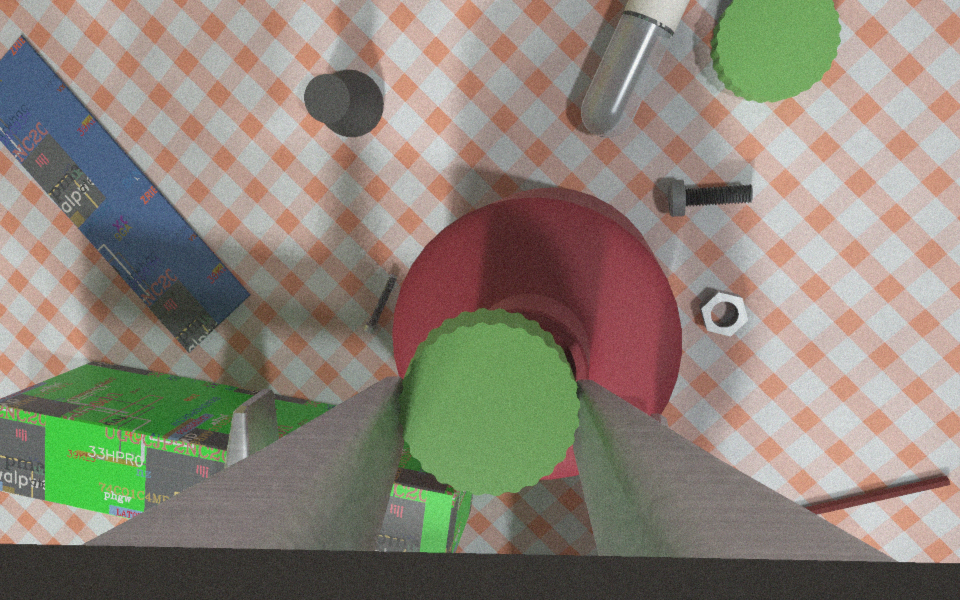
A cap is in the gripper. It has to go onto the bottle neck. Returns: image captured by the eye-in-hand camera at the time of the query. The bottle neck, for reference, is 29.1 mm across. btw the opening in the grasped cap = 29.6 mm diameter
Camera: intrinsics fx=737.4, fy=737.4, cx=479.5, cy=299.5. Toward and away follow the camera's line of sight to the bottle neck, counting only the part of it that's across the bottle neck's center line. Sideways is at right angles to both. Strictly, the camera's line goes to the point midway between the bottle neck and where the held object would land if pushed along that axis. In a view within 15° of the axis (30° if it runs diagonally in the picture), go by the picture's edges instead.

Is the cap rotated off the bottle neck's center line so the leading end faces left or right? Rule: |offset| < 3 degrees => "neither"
Left
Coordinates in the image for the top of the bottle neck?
(521, 373)
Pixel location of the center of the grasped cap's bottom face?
(489, 389)
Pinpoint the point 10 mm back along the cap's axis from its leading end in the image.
(489, 406)
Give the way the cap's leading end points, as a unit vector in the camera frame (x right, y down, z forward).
[0.02, -0.20, 0.98]
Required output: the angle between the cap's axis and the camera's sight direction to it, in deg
18
